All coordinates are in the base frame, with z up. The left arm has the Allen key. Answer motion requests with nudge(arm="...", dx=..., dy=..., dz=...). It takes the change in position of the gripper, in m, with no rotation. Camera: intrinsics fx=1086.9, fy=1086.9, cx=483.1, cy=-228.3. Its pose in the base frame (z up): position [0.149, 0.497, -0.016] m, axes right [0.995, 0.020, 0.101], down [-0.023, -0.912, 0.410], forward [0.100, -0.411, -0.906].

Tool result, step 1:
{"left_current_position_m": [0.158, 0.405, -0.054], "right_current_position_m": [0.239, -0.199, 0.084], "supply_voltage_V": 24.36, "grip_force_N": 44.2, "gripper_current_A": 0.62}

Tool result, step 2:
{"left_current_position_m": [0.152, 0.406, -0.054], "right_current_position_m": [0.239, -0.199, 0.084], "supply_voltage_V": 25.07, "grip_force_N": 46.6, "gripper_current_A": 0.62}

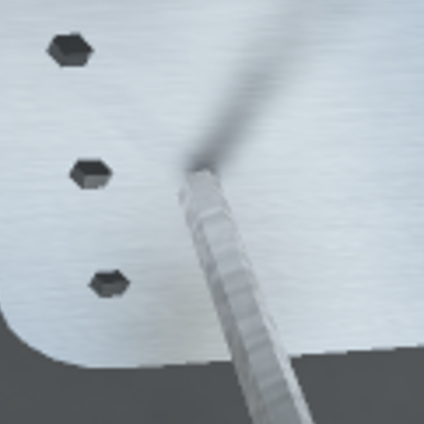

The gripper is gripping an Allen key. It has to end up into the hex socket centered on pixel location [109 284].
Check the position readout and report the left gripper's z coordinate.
-0.054

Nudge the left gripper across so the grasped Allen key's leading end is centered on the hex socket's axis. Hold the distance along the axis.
nudge(arm="left", dx=-0.012, dy=-0.016, dz=0.000)
